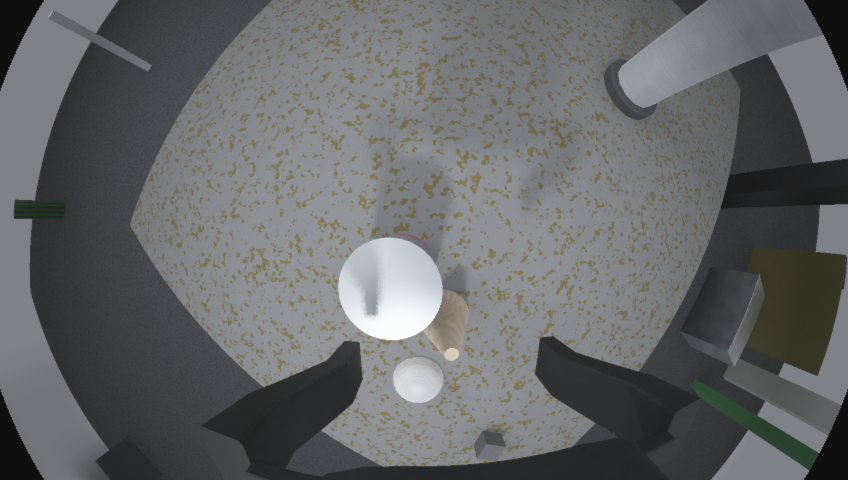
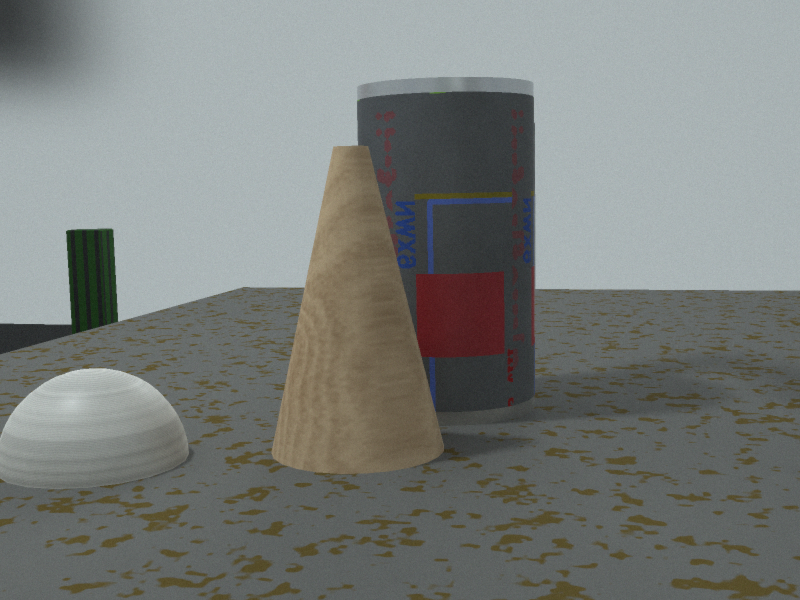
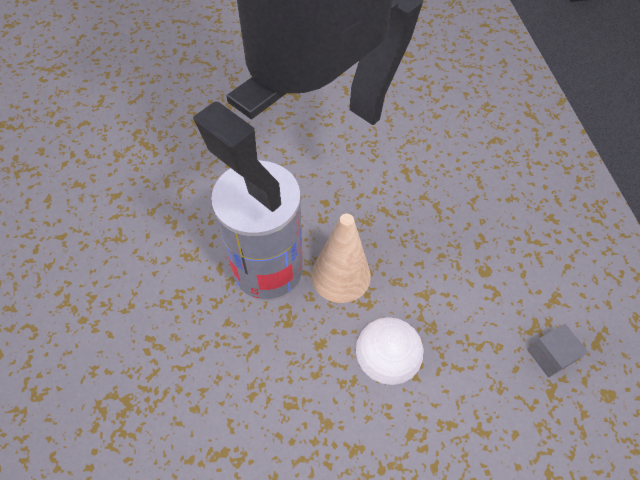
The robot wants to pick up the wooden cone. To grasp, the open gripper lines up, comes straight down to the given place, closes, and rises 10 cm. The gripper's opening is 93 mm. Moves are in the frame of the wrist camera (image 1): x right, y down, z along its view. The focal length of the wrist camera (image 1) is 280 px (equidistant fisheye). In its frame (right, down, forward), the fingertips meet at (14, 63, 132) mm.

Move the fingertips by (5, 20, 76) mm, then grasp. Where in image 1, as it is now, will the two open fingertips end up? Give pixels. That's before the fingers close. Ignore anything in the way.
(389, 345) and (505, 342)

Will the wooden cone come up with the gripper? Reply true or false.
true

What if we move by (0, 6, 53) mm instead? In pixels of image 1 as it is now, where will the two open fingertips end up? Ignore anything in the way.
(378, 338) and (509, 336)

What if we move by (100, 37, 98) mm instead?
(499, 351) and (587, 340)

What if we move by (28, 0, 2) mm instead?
(416, 362) and (580, 349)

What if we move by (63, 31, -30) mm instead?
(490, 443) and (643, 406)
